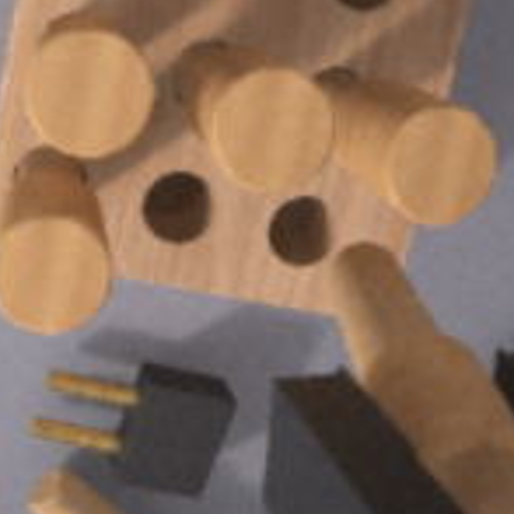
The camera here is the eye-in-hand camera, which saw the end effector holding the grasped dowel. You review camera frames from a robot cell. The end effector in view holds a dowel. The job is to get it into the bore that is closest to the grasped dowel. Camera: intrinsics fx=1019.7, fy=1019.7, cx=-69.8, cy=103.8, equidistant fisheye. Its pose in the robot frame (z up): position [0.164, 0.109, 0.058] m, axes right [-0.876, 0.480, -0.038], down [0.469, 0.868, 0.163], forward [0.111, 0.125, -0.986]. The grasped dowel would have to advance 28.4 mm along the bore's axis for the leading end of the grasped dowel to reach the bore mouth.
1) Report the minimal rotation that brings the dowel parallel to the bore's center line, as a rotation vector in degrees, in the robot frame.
[-4, -7, 0]

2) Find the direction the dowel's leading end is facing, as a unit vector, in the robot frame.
[-0.18, 0.11, -0.98]

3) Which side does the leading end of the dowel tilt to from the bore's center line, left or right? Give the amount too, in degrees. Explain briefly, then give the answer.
Leading end at [361, 276]
50 mm back along its center line: [422, 401]
If it were straight, that would be at [474, 401]
The difference has a component of 51.0 px left
At about 7.34 px/mm, that's 51.0 / 7.34 = 6.9 mm
Its back end leans asin(6.9 / 50) = 8° that way, so its leading end points right
=> right, 8 degrees

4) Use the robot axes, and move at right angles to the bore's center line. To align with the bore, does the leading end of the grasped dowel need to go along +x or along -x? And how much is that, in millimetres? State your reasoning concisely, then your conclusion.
Move right ≈ -3.2 mm, along [-0.88, 0.48, 0.07]
Move down in the image ≈ 0.2 mm, along [0.48, 0.88, 0.01]
x: -3.2 × -0.88 + 0.2 × 0.48 = 2.9 mm
=> +x, 2.9 mm
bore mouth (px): [303, 231]
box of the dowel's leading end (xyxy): [332, 247, 390, 304]
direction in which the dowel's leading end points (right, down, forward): [0.25, -0.14, 0.96]
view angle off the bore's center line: 21 degrees
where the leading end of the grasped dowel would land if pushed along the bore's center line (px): [319, 230]
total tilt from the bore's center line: 8 degrees
